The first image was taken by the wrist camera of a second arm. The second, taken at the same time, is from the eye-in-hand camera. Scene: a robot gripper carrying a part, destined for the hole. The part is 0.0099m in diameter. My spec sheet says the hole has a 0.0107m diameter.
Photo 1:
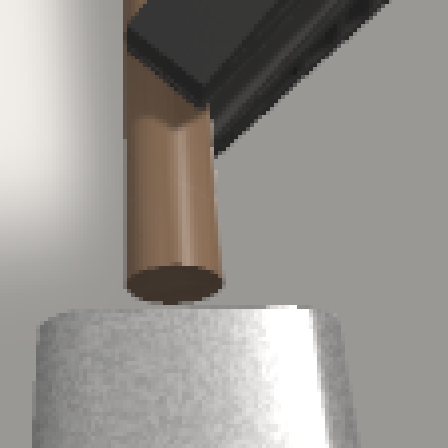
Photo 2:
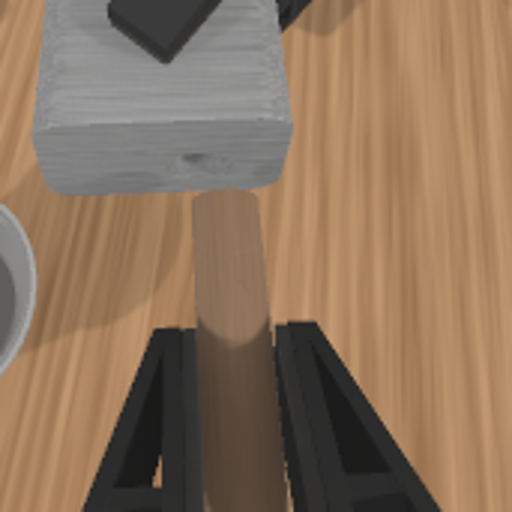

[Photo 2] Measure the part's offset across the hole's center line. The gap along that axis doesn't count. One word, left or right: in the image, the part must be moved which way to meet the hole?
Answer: left
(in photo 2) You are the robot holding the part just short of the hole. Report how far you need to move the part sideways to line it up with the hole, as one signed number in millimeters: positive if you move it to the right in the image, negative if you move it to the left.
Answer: -3 mm
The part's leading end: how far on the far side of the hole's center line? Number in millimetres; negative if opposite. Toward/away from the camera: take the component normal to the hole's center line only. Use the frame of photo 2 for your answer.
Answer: -2
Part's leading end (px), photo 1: (174,285)
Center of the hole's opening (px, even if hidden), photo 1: (153,360)
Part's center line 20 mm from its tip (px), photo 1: (166,102)
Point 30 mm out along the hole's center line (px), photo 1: (145,84)
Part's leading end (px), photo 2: (224,200)
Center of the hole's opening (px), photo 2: (199,166)
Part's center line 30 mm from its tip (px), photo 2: (243,472)
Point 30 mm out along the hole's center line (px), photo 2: (212,415)
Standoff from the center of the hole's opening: 6 mm
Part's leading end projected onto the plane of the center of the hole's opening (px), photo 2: (221,160)
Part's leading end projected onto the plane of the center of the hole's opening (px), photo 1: (177,347)
